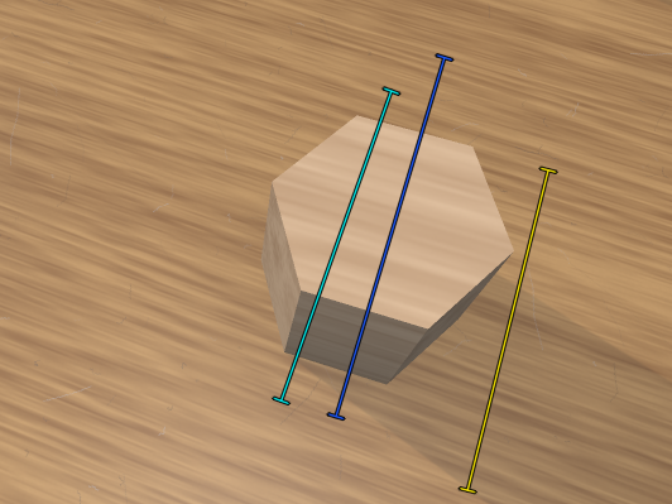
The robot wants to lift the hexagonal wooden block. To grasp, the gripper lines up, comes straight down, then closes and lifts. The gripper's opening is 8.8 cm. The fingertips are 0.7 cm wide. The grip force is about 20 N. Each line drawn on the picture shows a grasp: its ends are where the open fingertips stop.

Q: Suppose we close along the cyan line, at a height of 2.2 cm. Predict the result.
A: It's held firmly, and lifts cleanly.
